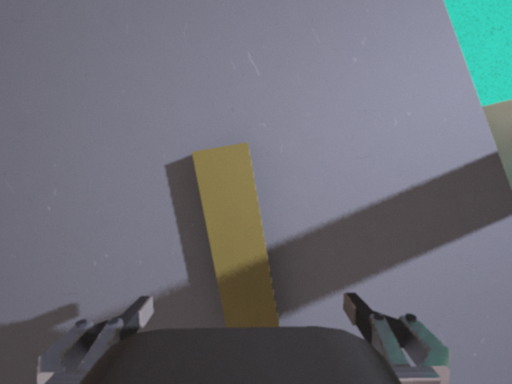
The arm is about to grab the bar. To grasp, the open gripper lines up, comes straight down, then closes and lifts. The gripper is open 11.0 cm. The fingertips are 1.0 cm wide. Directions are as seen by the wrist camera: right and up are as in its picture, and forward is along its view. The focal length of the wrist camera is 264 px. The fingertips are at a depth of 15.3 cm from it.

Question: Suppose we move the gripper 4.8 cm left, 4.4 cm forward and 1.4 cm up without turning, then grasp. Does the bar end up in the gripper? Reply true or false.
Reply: false

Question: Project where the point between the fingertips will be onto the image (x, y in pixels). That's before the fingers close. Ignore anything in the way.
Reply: (185, 258)

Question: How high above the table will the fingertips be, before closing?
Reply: 0.7 cm

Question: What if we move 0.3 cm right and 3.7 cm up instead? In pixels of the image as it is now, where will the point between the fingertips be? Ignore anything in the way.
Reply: (253, 238)

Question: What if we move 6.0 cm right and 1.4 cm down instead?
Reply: (352, 327)

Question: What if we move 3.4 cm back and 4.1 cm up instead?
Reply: (245, 243)

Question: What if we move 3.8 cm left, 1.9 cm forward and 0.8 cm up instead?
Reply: (191, 278)
